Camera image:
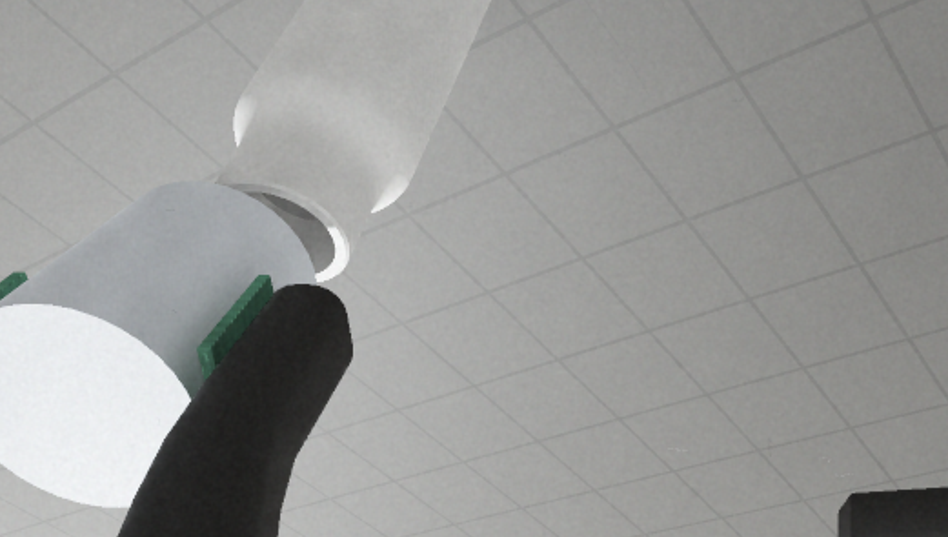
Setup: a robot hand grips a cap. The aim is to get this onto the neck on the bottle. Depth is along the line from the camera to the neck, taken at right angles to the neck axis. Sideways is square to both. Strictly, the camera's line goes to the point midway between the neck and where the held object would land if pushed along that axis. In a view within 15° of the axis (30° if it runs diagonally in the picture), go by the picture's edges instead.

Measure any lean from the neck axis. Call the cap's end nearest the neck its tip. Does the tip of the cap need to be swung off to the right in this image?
No.

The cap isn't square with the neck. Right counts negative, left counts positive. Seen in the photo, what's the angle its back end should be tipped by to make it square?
-9°
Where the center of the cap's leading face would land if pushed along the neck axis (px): x=244, y=229
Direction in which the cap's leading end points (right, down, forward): [0.05, -0.48, 0.87]
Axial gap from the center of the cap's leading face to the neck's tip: 6.8 mm
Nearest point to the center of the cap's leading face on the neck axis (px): x=252, y=278
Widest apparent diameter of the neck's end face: 156 px
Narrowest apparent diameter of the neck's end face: 89 px
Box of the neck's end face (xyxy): [200, 181, 348, 284]
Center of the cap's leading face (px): x=219, y=271

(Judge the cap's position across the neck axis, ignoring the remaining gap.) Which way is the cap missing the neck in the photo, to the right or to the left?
It's missing it to the left.
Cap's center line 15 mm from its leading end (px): x=145, y=343
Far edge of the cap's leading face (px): x=178, y=335

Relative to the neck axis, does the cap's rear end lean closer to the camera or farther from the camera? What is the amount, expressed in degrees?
16° closer

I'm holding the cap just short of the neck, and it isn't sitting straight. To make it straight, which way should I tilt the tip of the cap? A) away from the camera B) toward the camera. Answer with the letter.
B
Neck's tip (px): x=275, y=235
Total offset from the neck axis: 3.6 mm
